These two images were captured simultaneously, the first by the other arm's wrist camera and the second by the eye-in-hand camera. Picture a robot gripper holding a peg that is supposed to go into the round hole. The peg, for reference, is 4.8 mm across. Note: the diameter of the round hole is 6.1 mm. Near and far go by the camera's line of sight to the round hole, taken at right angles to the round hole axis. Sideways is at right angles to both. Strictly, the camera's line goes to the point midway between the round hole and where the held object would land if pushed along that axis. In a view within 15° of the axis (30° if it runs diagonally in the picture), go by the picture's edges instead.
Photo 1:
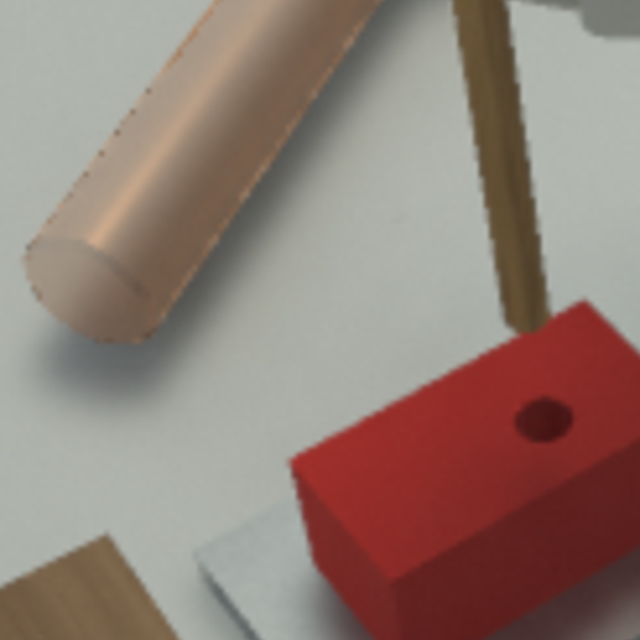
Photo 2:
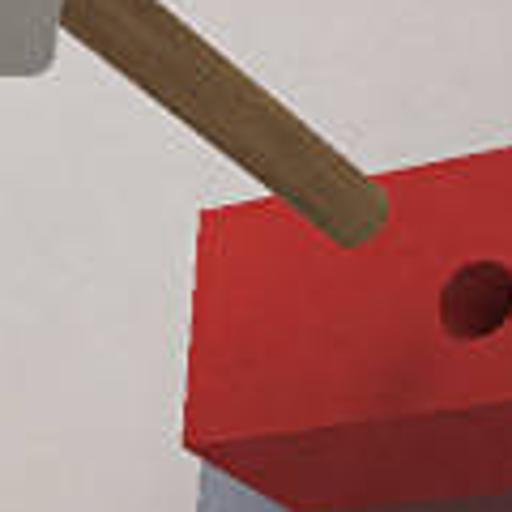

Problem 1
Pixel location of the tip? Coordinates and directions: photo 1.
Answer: [527, 317]
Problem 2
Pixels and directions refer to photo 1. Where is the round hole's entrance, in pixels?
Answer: [543, 419]
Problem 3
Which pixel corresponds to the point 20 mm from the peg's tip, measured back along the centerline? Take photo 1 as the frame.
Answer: [504, 168]
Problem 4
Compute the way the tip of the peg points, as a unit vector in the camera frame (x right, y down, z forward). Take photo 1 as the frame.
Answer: [0.05, 0.61, 0.79]
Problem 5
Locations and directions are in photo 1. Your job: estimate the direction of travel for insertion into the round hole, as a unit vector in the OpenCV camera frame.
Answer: [0.01, 0.61, 0.79]
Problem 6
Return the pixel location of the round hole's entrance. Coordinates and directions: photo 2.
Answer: [476, 298]
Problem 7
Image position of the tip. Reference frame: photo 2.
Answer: [360, 216]
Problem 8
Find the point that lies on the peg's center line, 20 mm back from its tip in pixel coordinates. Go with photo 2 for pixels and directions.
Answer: [200, 87]
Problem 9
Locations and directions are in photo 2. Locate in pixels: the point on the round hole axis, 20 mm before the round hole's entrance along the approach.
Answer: [345, 191]
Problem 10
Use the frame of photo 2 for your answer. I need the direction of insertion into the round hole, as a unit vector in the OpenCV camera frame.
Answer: [0.61, 0.27, 0.74]
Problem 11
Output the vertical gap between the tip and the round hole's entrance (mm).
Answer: 16.3 mm
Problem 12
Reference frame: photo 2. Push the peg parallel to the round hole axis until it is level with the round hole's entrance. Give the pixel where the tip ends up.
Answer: [465, 301]
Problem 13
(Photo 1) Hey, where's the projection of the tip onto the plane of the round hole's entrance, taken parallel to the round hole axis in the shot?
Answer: [537, 423]
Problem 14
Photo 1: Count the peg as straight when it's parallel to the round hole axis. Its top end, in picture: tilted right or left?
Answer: left
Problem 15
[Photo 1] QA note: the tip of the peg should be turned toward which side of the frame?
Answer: Left
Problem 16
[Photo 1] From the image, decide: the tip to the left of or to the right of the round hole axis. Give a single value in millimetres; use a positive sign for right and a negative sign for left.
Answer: -0.7
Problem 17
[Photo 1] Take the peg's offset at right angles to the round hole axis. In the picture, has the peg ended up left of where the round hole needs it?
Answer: Yes
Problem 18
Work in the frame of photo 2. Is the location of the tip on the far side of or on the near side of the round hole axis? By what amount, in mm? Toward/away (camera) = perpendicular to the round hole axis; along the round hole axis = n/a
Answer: far side, 0.6 mm
